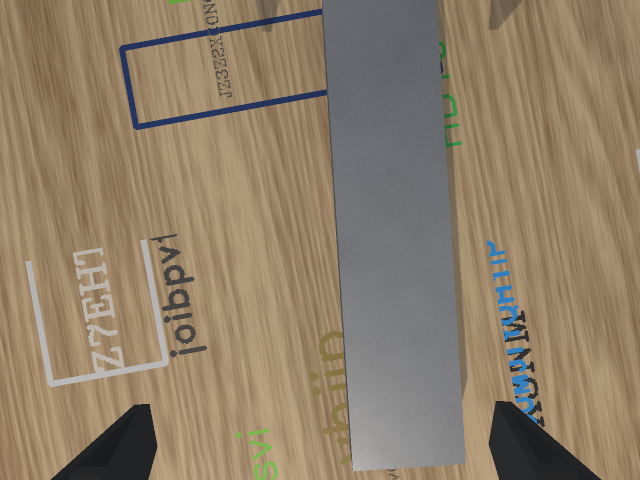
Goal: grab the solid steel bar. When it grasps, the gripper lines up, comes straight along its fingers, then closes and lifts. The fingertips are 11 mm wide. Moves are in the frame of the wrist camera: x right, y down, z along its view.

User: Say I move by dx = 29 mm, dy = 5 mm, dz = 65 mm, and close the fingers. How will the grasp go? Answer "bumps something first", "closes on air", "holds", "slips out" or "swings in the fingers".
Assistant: swings in the fingers
